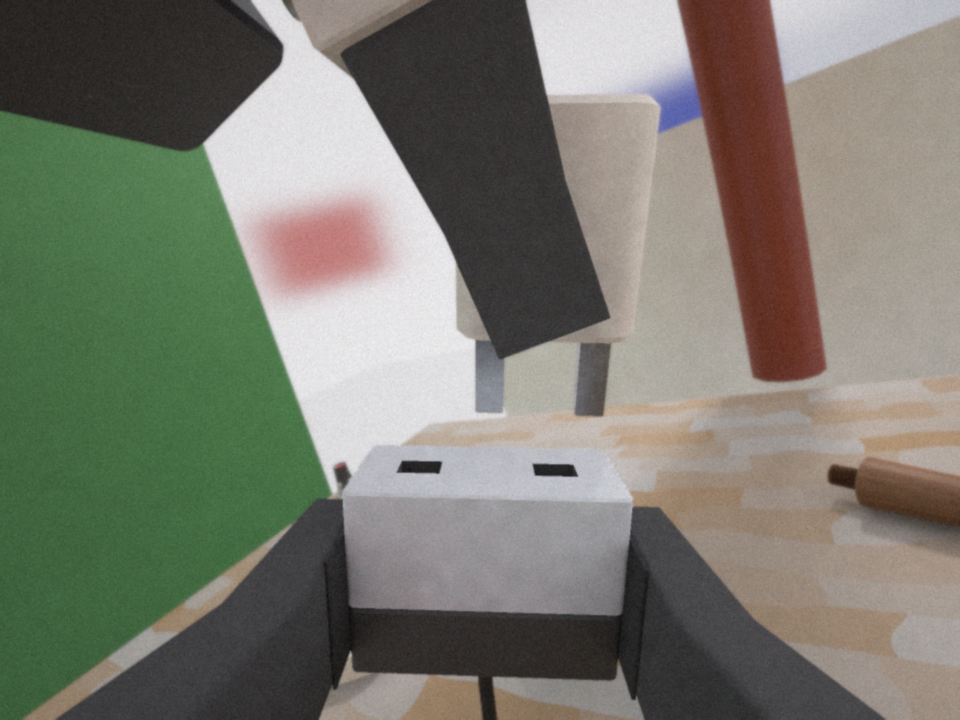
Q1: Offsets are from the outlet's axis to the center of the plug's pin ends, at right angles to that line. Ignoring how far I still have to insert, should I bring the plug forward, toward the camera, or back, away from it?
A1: I should bring it forward.
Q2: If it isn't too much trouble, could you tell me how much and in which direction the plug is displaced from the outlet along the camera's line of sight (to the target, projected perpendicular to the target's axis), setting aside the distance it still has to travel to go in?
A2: 29 mm away from the camera
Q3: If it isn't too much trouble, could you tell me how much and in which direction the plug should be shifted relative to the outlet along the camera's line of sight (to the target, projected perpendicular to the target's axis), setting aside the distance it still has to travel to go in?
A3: 29 mm toward the camera
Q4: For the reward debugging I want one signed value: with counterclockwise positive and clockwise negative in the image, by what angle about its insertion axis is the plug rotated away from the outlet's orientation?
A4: -2°
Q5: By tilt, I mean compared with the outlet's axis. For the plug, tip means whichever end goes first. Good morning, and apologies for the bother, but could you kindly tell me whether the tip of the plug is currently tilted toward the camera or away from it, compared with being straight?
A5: Away
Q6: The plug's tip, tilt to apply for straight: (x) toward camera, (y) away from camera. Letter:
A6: x
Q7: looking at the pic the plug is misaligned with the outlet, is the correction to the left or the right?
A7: to the left
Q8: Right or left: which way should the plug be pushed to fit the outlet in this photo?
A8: It should be pushed to the left.
